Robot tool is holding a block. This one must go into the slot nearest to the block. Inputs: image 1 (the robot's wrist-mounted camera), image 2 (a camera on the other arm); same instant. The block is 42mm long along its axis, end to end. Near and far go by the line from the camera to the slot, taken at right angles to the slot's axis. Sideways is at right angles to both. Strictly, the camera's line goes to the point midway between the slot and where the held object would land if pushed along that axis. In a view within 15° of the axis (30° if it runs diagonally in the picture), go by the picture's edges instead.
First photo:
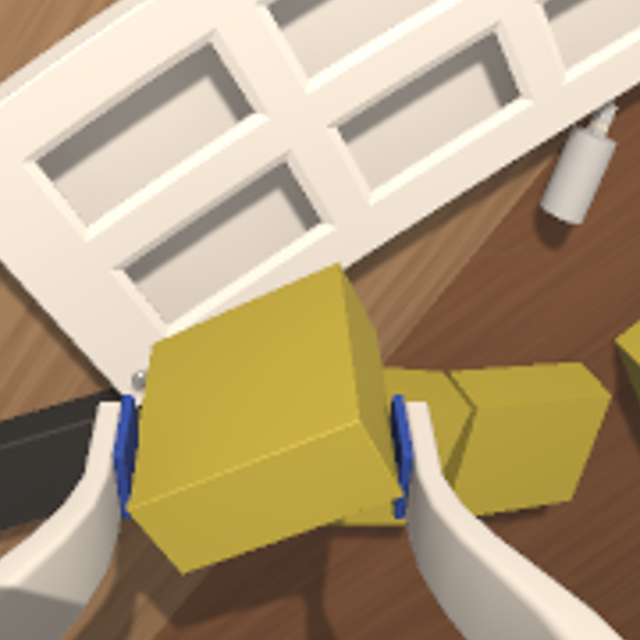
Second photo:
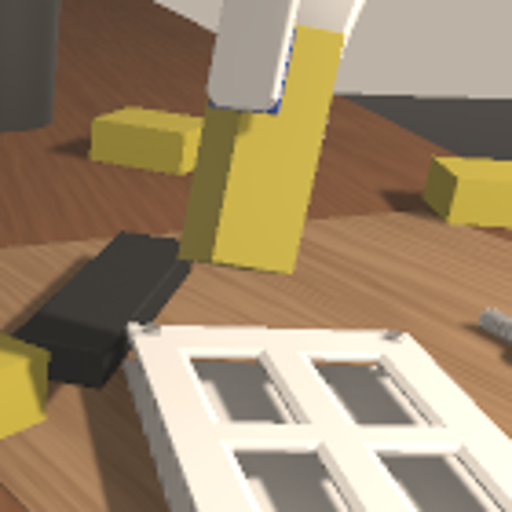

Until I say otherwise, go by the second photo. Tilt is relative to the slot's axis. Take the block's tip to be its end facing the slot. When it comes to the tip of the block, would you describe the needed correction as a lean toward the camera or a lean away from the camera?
Away
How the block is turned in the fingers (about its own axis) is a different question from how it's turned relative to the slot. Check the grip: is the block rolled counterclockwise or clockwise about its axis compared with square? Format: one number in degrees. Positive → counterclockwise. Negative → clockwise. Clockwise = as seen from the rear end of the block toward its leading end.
27
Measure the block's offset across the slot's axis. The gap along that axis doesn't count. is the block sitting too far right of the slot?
no
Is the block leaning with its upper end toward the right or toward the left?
Its upper end is leaning toward the right.
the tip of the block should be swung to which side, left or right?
right
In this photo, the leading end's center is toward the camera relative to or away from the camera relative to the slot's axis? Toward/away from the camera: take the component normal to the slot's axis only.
away
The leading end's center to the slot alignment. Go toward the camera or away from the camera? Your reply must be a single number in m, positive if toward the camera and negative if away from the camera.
0.0012
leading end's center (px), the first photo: (263, 336)
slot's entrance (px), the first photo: (225, 247)
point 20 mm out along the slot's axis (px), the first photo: (254, 296)
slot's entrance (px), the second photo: (240, 382)
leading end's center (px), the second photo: (230, 266)
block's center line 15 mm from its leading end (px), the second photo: (246, 190)
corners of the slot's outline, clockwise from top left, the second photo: (187, 350), (258, 352), (300, 419), (219, 418)
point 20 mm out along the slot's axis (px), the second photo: (255, 292)
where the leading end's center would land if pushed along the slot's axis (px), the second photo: (214, 377)
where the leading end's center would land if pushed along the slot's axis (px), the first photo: (227, 273)
